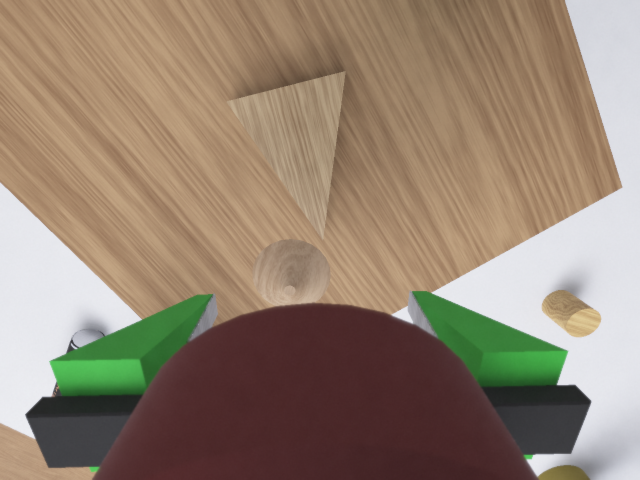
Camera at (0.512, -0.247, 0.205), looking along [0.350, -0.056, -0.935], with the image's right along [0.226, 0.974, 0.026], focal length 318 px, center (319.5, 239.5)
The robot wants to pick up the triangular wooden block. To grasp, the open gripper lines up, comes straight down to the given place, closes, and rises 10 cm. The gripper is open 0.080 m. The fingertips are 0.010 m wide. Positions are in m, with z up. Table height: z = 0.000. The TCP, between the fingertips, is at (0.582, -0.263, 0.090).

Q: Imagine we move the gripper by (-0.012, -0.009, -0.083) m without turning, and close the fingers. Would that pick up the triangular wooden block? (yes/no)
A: yes
